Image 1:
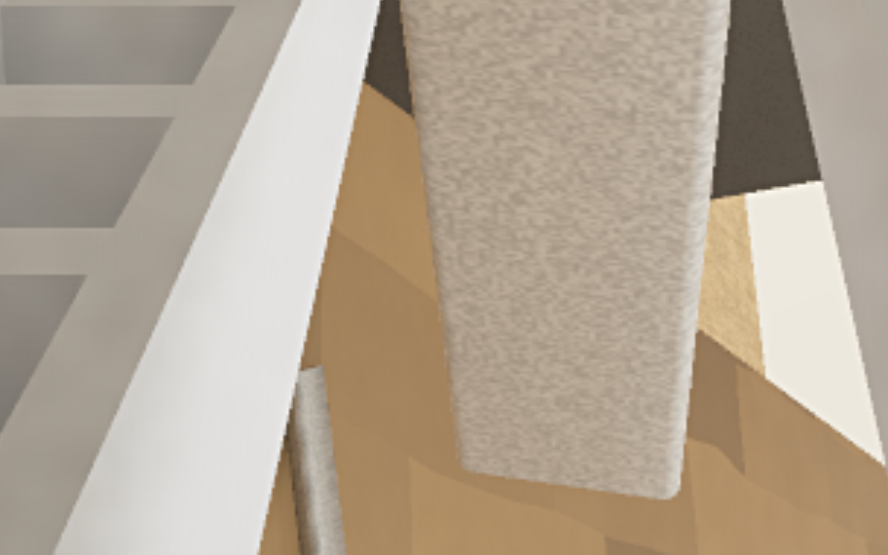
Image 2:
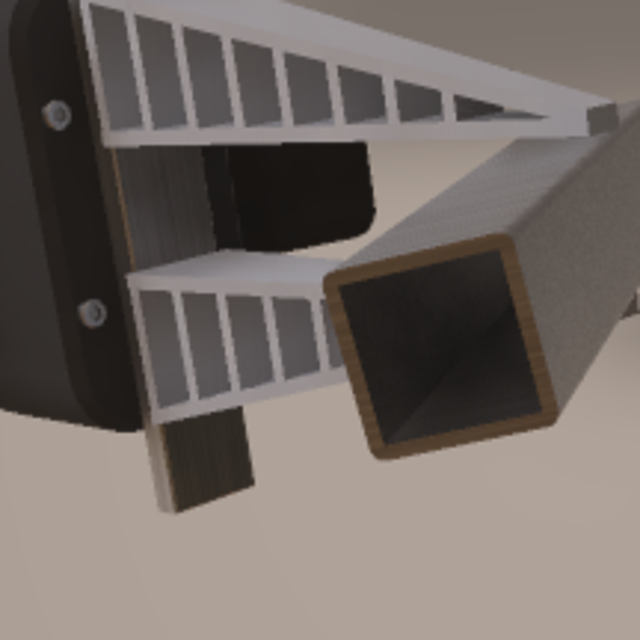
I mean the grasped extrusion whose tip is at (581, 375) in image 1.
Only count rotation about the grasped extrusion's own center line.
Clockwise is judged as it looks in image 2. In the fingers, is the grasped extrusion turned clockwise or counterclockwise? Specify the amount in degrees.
Counterclockwise, 8 degrees
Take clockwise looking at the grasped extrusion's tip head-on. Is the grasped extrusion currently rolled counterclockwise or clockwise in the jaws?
Counterclockwise
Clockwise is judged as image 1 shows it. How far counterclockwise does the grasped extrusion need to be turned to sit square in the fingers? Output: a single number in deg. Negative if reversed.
8
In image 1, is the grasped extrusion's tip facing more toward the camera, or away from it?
Away
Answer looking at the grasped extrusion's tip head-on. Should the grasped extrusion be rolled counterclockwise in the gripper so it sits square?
No
